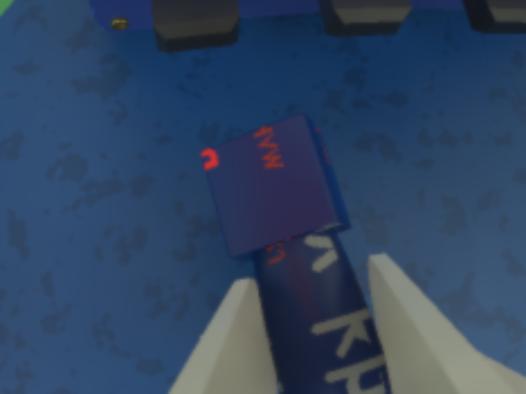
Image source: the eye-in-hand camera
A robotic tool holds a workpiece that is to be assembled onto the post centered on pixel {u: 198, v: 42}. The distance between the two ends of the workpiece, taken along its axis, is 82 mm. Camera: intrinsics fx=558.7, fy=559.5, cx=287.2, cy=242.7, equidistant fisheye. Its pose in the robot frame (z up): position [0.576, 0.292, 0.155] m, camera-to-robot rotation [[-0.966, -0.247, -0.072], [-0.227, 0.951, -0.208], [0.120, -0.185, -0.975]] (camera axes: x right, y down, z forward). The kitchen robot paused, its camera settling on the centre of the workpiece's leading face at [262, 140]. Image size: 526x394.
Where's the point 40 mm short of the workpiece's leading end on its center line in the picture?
[331, 371]

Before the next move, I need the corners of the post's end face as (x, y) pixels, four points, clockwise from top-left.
[165, 39], [230, 31], [229, 45], [167, 53]

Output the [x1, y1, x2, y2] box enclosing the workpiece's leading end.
[198, 110, 321, 166]

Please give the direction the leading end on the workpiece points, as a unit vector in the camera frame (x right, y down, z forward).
[-0.28, -0.95, 0.13]

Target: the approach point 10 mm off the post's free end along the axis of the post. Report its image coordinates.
[205, 100]

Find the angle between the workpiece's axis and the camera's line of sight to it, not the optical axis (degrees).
71.6 degrees

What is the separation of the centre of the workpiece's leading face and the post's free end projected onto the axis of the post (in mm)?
12.0 mm

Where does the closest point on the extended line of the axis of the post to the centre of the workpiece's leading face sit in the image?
[207, 113]

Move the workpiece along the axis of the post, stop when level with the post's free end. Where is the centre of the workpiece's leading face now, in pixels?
[252, 78]

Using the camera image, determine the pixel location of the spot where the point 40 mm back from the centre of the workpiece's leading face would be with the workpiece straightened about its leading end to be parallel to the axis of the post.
[301, 379]

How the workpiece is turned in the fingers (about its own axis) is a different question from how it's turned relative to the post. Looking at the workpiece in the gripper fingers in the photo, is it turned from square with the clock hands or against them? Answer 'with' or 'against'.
against

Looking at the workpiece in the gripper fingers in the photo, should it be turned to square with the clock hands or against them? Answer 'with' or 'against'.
with

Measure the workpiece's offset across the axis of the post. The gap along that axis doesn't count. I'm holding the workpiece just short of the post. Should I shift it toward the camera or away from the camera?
I should shift it toward the camera.

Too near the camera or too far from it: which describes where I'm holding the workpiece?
Too far from it.

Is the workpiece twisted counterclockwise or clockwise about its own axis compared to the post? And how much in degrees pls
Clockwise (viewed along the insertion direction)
counterclockwise, 23.5 degrees

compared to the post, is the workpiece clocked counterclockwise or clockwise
counterclockwise

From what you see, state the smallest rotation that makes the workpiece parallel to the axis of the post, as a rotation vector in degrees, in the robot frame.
[1, 0, -7]

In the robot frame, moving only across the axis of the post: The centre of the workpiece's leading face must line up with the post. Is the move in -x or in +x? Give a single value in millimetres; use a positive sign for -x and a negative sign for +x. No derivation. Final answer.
-8.4

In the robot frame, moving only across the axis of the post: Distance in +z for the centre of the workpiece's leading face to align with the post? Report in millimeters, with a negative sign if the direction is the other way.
14.1

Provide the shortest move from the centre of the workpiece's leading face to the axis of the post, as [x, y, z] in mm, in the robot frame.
[8.4, 3.5, 14.1]

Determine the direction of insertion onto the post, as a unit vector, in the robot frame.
[0.39, -0.92, 0.00]

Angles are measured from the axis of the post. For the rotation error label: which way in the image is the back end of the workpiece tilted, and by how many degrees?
Right, 7.2°
